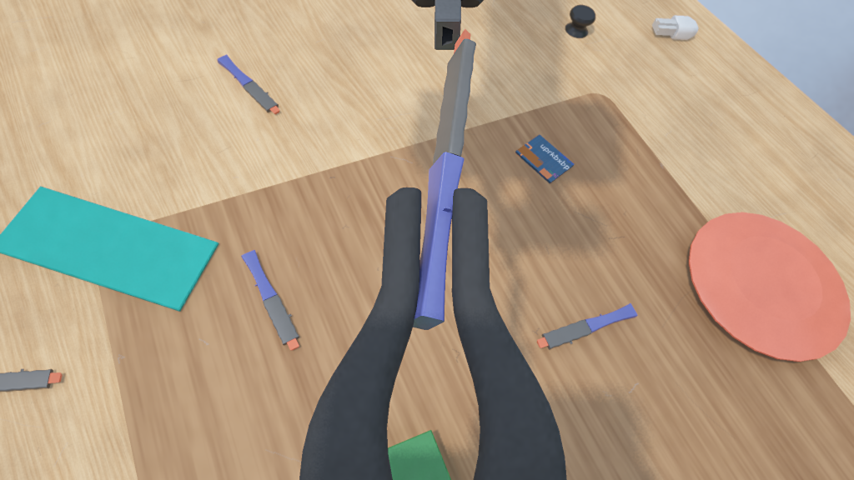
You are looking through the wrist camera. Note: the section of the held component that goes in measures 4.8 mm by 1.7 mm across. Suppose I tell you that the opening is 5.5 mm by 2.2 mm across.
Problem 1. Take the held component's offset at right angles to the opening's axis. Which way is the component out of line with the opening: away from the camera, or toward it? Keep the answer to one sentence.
It is out of line toward the camera.

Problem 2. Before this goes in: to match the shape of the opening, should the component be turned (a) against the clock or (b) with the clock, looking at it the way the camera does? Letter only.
a

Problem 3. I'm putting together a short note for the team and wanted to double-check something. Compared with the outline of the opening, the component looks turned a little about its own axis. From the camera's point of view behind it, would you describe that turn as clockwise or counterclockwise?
Clockwise

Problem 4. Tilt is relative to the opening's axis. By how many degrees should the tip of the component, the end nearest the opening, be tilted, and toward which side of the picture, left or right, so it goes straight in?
6° to the left

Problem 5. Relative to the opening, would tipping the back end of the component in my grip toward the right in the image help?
Yes

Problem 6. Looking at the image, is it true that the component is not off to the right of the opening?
No

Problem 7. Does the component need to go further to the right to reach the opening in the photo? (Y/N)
N
